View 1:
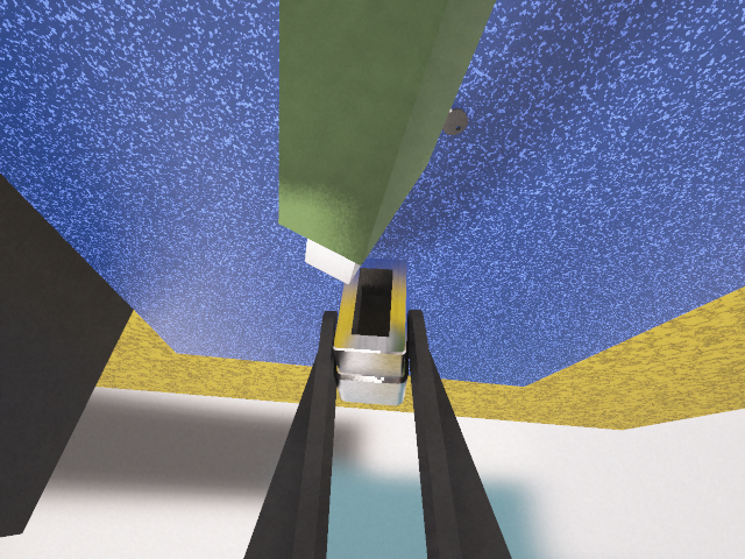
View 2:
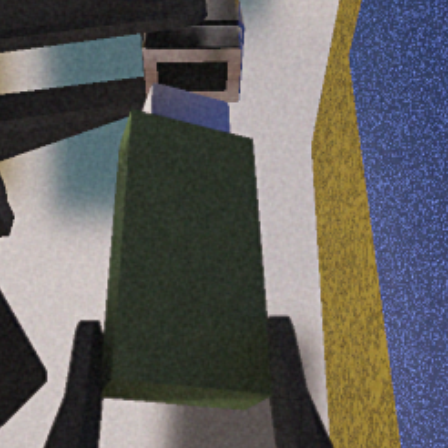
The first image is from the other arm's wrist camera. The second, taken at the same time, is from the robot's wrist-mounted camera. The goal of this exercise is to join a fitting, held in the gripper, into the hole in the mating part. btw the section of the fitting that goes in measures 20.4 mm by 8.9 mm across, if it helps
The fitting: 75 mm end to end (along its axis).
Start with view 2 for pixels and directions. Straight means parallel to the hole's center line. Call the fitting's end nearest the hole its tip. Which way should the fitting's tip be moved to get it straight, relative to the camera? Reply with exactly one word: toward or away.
away

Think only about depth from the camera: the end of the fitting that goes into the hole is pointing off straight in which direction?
Toward the camera

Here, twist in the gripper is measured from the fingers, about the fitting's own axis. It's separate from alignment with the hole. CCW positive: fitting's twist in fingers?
-19°

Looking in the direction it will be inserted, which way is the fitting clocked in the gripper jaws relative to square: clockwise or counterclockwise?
Clockwise

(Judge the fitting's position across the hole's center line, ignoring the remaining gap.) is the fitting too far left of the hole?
yes

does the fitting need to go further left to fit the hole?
no

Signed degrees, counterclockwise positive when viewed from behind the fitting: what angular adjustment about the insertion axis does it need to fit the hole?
+20

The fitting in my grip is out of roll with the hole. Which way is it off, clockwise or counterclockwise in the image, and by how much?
Clockwise, by 20°.

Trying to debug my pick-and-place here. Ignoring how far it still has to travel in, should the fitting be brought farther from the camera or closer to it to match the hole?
Farther

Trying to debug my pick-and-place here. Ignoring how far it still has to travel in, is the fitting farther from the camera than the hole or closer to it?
Closer
